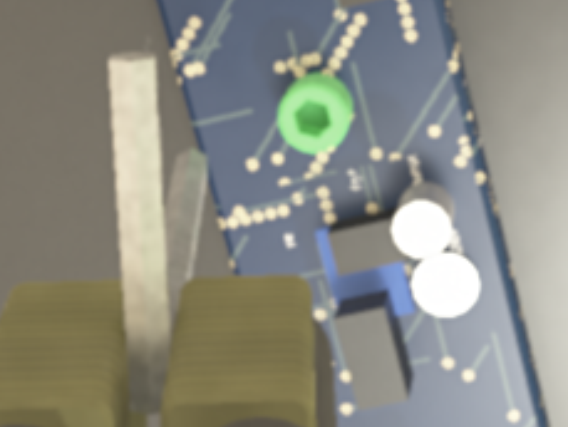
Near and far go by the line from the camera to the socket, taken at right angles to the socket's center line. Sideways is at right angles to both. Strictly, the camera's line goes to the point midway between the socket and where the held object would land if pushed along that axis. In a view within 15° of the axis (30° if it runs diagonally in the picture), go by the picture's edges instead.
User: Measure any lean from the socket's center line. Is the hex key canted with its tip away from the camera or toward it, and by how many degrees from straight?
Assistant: Tip away from the camera, 5°
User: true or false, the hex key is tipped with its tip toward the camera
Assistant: false
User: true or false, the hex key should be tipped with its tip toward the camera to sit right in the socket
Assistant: true
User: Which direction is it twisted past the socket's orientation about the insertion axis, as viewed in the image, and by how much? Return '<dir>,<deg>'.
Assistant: clockwise,13
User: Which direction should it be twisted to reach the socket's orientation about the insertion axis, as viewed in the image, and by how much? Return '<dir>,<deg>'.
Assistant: counterclockwise,13
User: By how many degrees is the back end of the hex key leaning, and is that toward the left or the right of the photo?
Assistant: 6°, toward the right.
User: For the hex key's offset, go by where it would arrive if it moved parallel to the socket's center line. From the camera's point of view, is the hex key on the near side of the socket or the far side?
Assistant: The far side.
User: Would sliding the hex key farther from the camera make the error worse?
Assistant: Yes
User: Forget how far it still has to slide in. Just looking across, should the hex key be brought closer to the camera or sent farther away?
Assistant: closer
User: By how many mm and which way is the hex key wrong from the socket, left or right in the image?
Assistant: 8.1 mm left
